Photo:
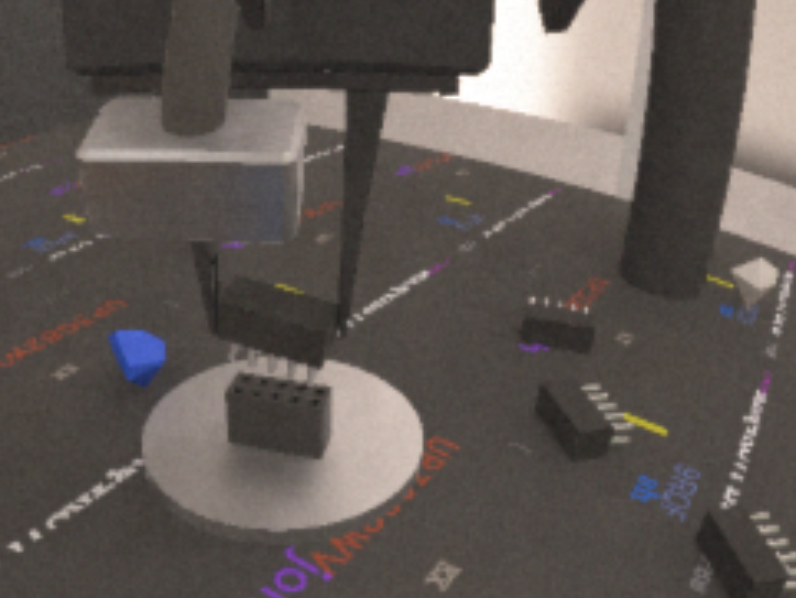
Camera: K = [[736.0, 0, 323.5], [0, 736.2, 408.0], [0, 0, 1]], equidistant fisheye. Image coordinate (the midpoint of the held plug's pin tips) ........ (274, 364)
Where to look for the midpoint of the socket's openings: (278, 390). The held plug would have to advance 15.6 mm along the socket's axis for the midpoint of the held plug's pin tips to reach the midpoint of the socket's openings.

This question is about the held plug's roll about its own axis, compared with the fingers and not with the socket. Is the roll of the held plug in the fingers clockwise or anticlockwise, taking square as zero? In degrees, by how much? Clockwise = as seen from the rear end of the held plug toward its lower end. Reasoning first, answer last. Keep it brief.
Across its lower end, its midline runs from (233, 351) to (317, 377)
Square in the fingers, that would run from (230, 359) to (319, 368)
So it's rolled about 16° clockwise
Answer: clockwise, 16°
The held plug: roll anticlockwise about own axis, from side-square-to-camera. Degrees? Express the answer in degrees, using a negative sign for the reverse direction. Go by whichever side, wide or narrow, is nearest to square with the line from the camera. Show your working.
Across its lower end, its midline runs from (233, 351) to (317, 377)
Square to the camera, that would run from (229, 360) to (319, 367)
So it's rolled about 18° clockwise
Answer: -18
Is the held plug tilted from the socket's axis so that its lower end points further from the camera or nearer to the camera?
further
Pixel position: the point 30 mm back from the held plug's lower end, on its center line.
(279, 306)
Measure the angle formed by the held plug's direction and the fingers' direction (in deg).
14°
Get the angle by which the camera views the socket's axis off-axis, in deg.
56°
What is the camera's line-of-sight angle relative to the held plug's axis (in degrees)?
44°
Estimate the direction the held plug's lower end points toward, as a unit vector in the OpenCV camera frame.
[-0.11, 0.65, 0.75]
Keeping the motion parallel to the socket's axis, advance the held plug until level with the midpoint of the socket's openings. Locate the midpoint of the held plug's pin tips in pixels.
(275, 397)
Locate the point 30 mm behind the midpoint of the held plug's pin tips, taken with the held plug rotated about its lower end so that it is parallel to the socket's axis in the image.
(273, 294)
